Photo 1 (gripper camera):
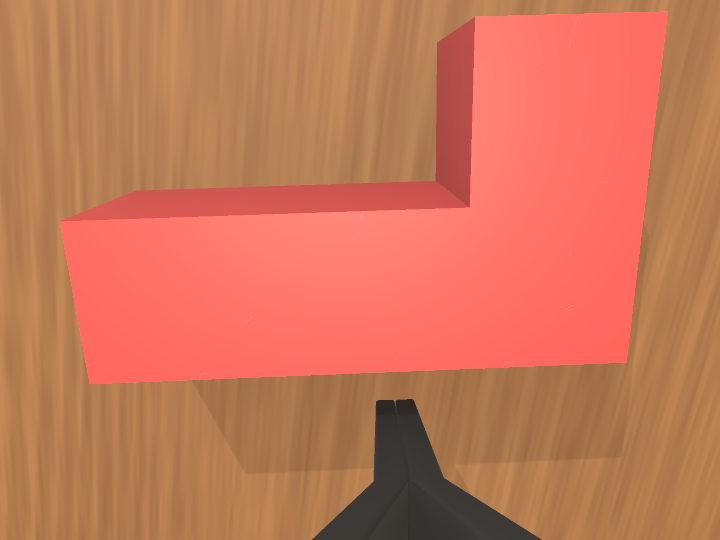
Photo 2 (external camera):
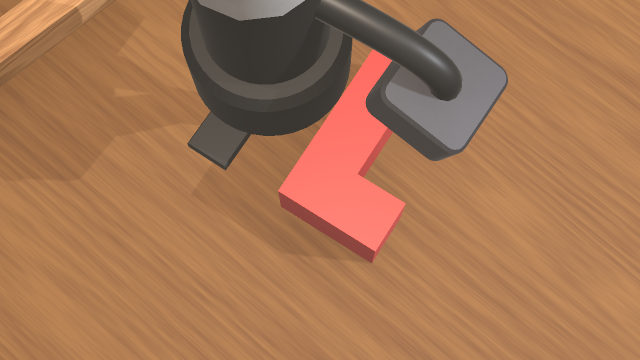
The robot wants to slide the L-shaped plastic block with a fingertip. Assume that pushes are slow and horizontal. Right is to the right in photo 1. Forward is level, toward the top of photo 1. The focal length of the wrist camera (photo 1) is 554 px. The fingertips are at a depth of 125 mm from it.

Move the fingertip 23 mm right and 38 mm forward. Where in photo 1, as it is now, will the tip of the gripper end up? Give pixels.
(511, 281)

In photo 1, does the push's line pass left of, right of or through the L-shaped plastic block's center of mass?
Right of it

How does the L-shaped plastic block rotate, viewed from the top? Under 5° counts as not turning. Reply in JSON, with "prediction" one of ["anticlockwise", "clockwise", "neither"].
{"prediction": "anticlockwise"}

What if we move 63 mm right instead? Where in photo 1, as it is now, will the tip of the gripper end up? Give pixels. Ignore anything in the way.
(668, 439)
